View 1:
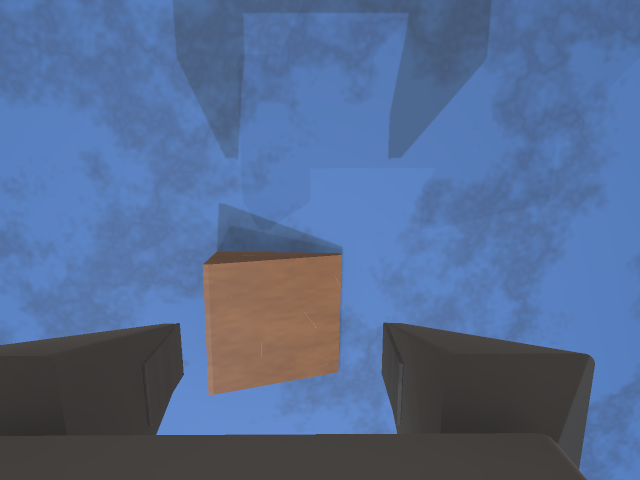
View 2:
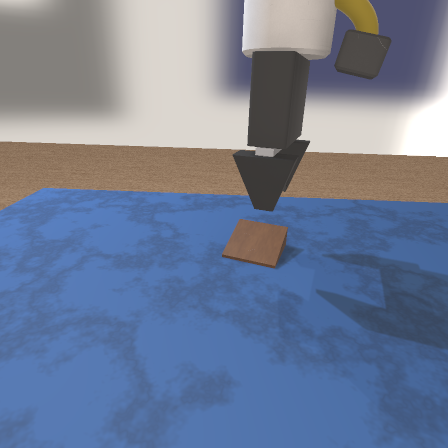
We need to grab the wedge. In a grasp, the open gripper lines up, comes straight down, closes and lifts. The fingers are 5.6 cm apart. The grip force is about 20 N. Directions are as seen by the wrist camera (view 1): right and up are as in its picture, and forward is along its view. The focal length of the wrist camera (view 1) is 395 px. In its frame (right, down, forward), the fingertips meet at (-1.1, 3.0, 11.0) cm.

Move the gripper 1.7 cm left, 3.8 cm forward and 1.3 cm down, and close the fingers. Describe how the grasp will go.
The fingers miss it, and close on air.

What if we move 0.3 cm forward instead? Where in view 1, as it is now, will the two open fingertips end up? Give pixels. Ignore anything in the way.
(185, 345) and (380, 344)

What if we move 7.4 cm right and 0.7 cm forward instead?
(439, 342) and (626, 341)

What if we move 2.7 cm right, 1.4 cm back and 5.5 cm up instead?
(272, 139) and (501, 138)

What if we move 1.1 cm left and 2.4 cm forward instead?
(174, 330) and (338, 329)

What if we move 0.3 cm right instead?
(193, 349) and (394, 348)

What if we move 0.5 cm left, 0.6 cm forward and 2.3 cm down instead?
(174, 420) and (363, 419)
